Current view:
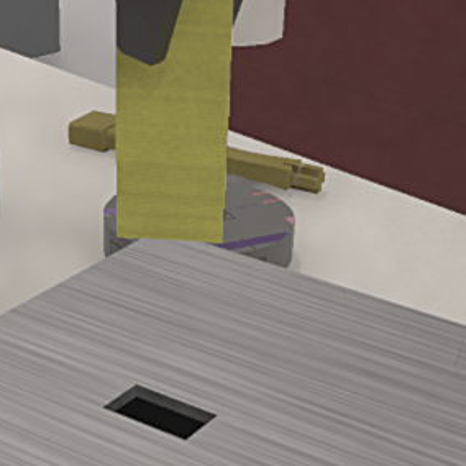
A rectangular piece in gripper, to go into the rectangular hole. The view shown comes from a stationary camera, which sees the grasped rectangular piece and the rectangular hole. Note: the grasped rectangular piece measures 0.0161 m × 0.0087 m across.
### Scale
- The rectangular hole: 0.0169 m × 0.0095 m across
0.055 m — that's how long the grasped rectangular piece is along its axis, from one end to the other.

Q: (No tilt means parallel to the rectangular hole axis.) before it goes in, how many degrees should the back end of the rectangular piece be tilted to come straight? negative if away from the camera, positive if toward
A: -2°

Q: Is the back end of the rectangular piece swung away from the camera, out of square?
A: No

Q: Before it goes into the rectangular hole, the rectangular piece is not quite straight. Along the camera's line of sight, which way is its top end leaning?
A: Toward the camera

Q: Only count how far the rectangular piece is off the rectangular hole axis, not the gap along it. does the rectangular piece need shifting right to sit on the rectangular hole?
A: no

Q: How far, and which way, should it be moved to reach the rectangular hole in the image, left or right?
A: 1.2 mm left

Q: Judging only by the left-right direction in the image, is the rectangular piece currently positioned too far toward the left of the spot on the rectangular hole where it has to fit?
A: No

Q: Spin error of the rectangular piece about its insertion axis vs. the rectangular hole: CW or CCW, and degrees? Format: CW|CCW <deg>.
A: CCW 31

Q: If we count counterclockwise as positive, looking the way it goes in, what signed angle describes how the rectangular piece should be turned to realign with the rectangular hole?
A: -31°

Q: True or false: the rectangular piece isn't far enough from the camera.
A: False

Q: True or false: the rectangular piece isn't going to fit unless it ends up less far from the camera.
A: True

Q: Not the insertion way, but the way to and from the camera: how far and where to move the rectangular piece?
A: 1.6 mm closer to the camera
